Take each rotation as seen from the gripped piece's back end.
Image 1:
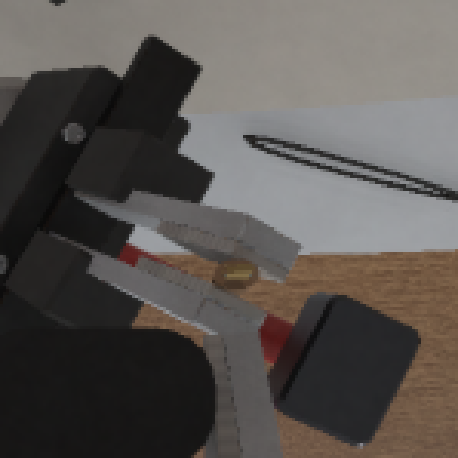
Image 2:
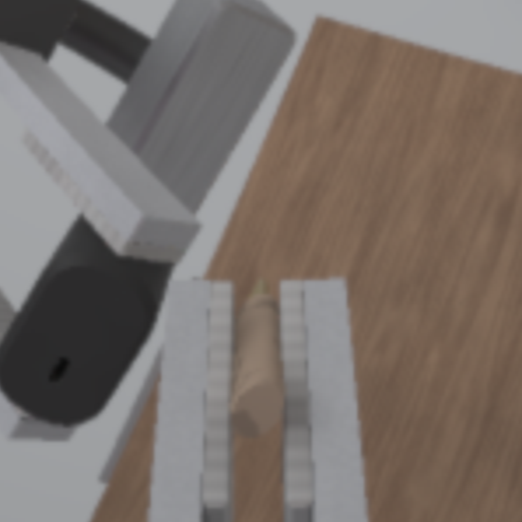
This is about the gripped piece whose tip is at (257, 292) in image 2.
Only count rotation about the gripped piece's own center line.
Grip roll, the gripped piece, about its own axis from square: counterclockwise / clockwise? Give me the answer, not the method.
Clockwise
